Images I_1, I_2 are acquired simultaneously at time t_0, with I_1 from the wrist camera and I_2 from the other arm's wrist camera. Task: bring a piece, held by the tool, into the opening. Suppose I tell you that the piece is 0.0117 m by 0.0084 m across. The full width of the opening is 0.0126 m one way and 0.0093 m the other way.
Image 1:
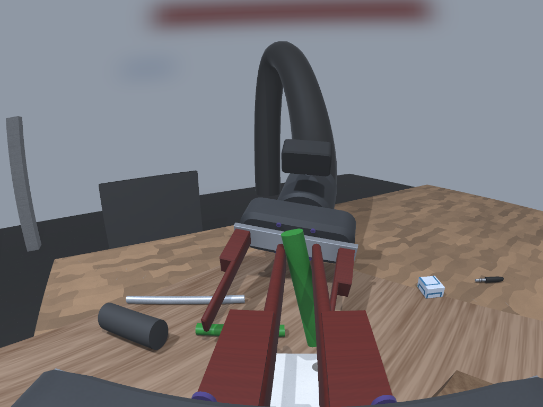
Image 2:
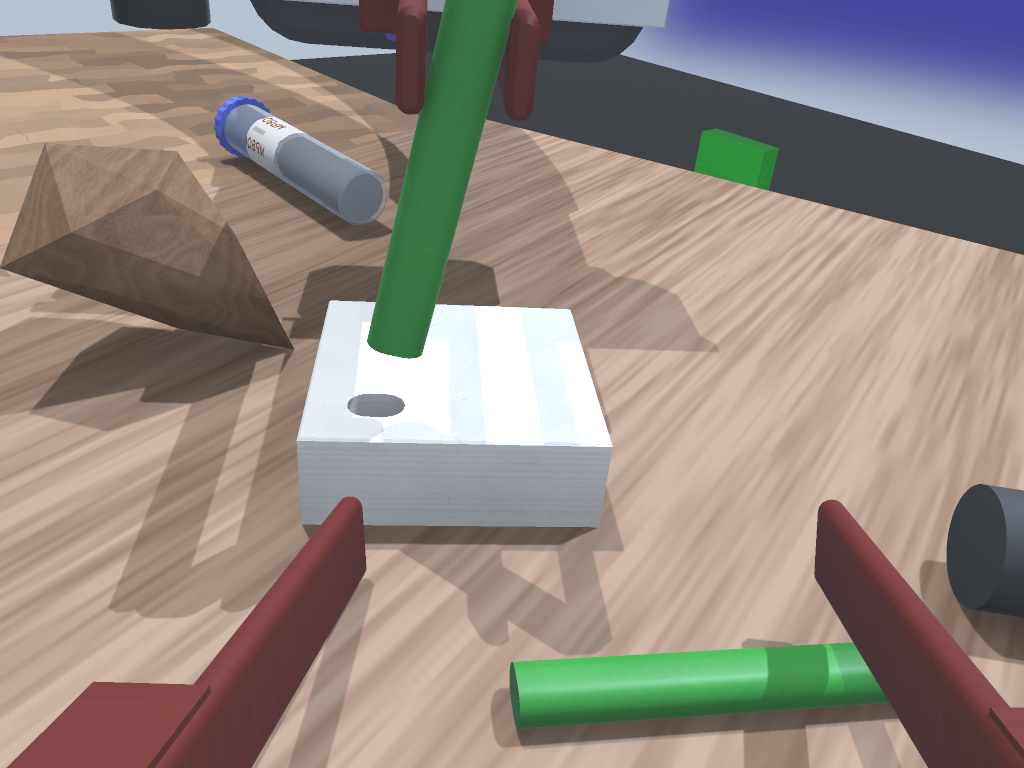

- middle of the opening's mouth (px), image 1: [322, 366]
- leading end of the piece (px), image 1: [316, 342]
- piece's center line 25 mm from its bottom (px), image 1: [309, 311]
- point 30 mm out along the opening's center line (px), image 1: [324, 331]
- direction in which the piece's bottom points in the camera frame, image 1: [0.23, 0.94, 0.24]
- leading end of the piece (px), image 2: [395, 346]
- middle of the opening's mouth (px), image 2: [376, 405]
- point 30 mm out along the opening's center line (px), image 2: [375, 280]
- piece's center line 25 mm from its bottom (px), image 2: [422, 235]
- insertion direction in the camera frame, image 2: [-0.08, 0.85, 0.52]
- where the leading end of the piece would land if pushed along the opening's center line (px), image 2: [394, 417]
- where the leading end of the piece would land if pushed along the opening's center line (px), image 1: [315, 362]
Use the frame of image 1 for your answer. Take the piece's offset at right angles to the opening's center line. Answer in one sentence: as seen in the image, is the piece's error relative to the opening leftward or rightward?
Its error is leftward.
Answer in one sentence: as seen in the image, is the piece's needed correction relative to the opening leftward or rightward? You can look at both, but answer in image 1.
Its needed correction is rightward.
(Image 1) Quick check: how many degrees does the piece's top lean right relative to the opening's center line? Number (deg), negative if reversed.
-12
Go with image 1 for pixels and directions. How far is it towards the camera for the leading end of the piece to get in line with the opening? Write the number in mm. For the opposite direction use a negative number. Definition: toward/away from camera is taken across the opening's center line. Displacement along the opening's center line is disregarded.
+4.2
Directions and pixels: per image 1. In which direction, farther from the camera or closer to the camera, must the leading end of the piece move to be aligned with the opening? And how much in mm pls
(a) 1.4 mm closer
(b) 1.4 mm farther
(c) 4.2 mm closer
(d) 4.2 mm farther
c
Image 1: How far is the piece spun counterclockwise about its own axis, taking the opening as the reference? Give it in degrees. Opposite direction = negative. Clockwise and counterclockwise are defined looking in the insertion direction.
0
